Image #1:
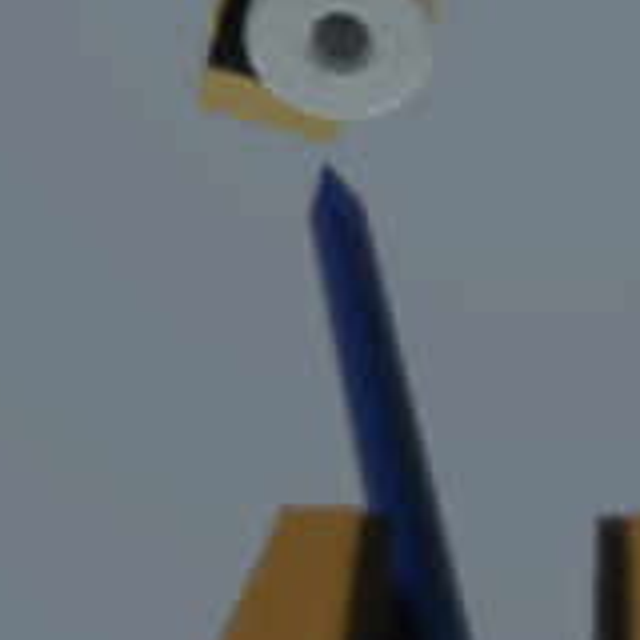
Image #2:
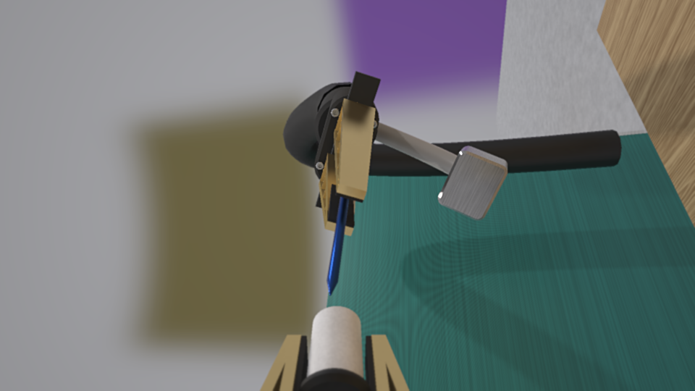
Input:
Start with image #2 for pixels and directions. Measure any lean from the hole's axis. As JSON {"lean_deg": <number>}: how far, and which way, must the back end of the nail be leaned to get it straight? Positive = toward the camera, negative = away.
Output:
{"lean_deg": -13}
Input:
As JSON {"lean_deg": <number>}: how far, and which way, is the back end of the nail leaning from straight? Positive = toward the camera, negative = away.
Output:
{"lean_deg": 13}
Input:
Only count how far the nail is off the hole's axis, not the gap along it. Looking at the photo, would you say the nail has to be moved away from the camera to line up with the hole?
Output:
Yes
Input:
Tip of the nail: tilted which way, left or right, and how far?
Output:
4° to the left
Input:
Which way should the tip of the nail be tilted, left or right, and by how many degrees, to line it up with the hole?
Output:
Right, 4 degrees
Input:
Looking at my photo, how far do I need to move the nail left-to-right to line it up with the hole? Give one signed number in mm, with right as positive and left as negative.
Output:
+2.2 mm
